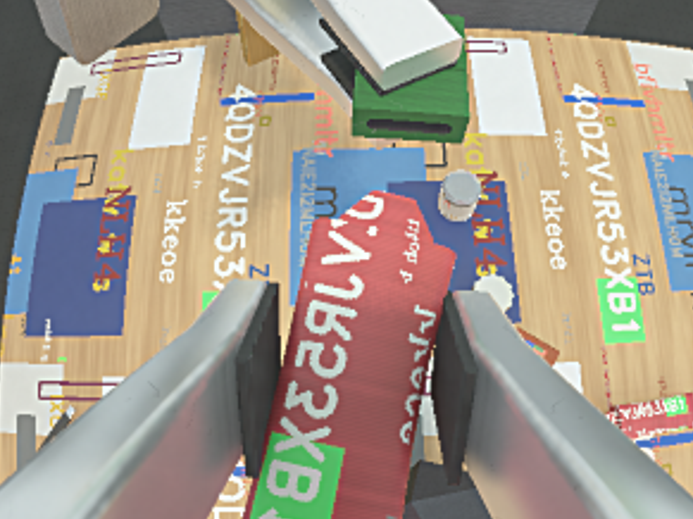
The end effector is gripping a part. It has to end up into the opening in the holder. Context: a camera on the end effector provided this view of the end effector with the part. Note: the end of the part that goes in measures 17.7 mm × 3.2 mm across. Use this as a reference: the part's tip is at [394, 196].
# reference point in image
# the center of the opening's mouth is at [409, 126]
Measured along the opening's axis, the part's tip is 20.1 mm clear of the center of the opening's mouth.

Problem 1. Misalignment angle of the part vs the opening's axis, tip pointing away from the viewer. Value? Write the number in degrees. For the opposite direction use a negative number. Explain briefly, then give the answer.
If it were straight, the part would be seen about 59° from end-on
It's seen about 59° from end-on
Its rear end leans 59 - 59 = 0°
So: 0

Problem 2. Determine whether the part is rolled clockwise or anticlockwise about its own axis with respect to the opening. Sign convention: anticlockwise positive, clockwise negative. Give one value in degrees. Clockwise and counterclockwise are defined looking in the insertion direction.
-4

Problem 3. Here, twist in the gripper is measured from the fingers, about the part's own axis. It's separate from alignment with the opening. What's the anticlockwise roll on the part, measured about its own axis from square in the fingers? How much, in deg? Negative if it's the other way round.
-4

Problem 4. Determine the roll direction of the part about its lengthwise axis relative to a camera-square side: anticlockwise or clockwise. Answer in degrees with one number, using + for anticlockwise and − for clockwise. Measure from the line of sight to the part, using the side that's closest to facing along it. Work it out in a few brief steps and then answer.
Across its tip, its midline runs from [372, 191] to [415, 201]
Square to the camera, that would run from [372, 191] to [416, 201]
So it's rolled about 1° clockwise
So: -1

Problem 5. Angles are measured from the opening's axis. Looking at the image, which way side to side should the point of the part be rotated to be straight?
Left

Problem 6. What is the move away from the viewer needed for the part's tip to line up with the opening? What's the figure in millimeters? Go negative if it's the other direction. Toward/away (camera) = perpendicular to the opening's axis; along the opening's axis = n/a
4.1

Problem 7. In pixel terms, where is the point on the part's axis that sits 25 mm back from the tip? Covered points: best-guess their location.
[365, 321]

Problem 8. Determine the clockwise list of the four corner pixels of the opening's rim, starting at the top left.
[367, 118], [452, 124], [449, 134], [366, 128]

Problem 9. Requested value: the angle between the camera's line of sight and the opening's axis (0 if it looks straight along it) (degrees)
52

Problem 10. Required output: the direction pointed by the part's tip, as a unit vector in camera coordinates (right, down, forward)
[0.17, -0.91, 0.38]
